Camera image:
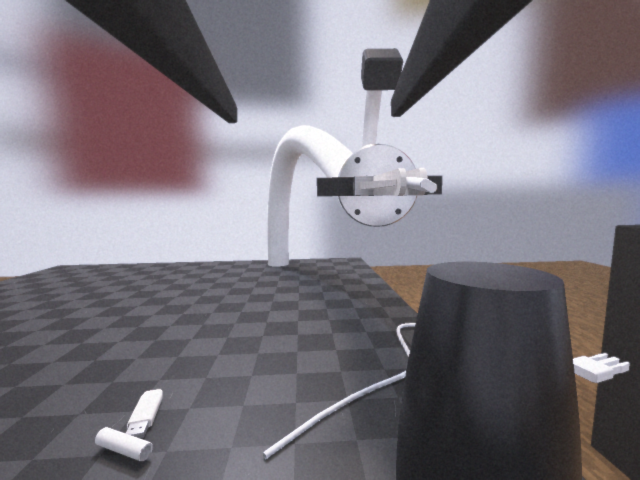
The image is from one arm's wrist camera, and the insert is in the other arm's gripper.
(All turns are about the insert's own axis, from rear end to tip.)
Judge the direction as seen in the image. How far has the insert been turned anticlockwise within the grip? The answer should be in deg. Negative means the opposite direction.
-31

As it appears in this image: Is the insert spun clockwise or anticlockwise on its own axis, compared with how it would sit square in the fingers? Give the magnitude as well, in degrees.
31° clockwise

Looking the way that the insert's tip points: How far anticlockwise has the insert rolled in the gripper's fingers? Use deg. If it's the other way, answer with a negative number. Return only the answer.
31

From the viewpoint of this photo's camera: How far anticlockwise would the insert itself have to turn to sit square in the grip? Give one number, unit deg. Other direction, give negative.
31
